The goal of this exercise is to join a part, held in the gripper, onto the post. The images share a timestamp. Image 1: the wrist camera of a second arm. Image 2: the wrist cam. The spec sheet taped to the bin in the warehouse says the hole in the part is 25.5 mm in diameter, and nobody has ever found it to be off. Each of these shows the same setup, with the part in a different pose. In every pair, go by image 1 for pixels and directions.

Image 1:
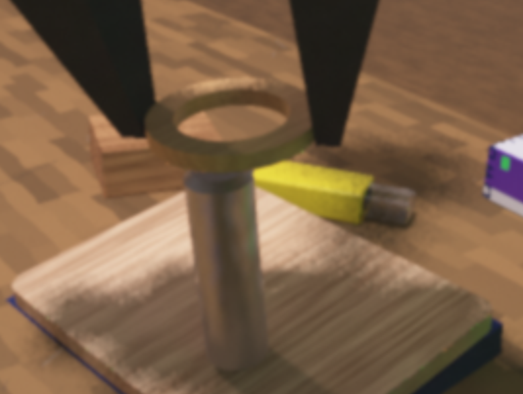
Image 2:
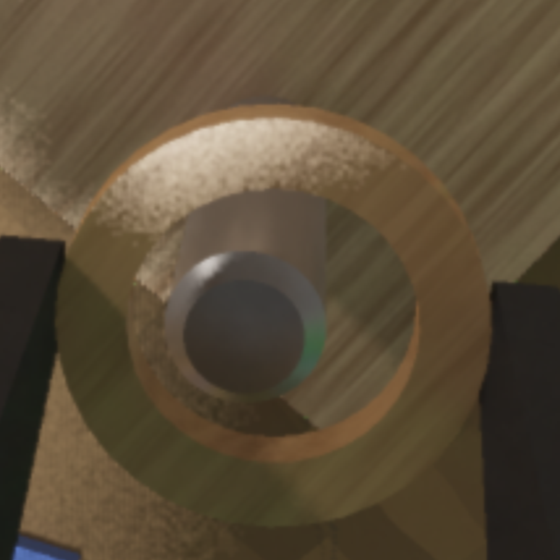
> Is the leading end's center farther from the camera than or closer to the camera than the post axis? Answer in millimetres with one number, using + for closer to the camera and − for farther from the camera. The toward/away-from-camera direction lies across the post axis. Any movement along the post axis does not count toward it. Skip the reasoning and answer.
-5.3
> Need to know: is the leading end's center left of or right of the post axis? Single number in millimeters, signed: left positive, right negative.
-4.1
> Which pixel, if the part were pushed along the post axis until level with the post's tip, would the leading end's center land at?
[235, 155]

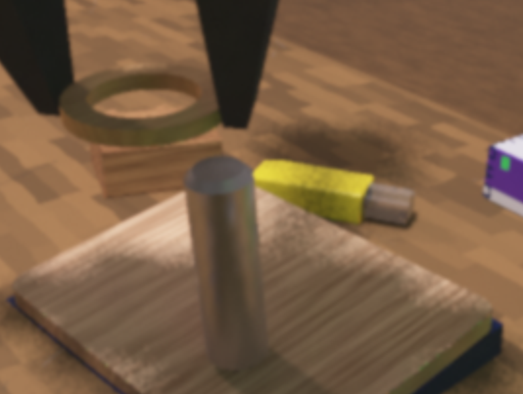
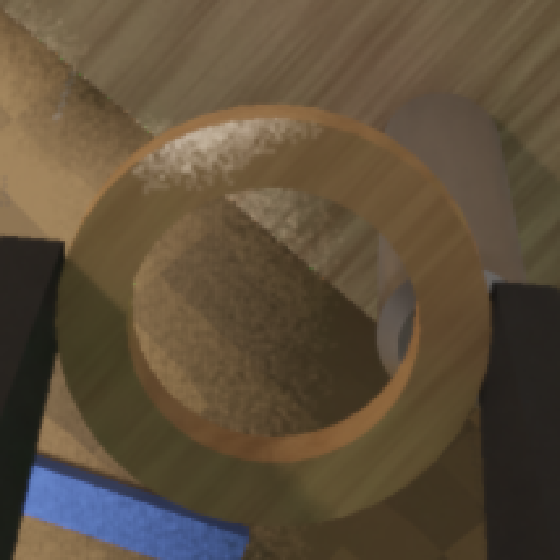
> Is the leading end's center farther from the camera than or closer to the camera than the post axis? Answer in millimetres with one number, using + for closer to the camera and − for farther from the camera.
-12.7
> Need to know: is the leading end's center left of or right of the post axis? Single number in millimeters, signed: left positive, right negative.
14.3
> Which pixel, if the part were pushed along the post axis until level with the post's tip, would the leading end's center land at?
[150, 149]

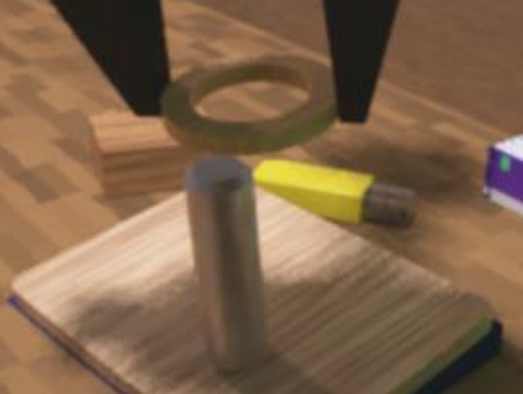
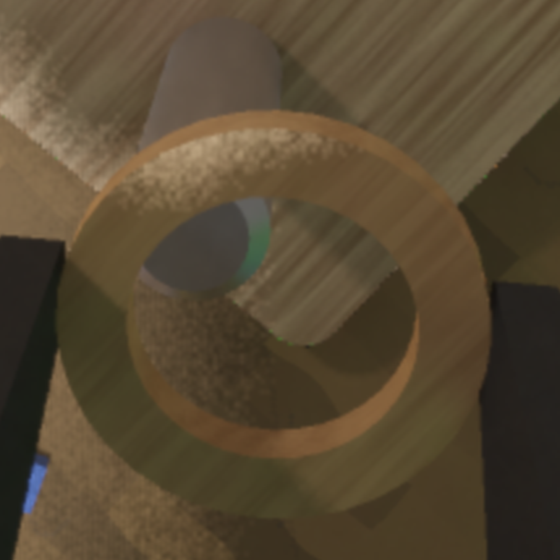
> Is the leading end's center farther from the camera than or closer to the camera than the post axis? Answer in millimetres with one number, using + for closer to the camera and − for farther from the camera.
1.5
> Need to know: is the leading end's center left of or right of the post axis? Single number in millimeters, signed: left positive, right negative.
-8.5
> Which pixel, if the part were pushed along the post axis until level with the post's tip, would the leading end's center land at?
[257, 168]
